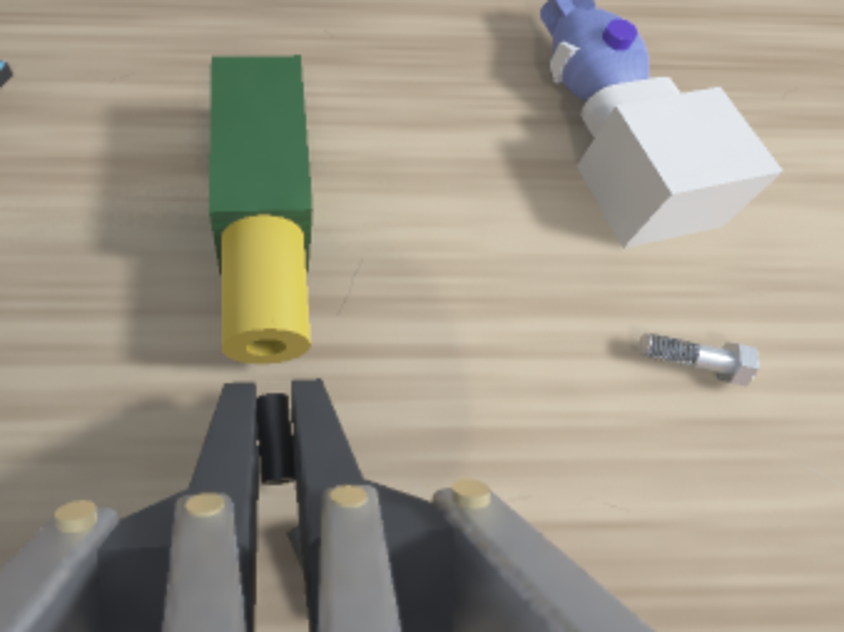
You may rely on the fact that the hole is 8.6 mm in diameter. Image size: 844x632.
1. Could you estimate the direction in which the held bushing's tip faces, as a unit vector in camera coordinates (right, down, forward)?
[-0.11, -0.90, 0.41]

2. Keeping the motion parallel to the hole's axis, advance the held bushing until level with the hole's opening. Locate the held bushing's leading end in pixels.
(270, 350)

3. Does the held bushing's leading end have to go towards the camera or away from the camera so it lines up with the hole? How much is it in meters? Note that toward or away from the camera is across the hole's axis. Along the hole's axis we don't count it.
0.0017 m towards

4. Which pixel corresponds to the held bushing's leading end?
(271, 397)

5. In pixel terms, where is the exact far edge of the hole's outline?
(266, 355)

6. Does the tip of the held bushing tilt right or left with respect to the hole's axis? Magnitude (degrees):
3° left

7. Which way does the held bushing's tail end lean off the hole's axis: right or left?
Right

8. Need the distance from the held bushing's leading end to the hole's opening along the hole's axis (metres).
0.0106

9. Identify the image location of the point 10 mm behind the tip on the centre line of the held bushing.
(275, 446)

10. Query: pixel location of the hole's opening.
(266, 347)
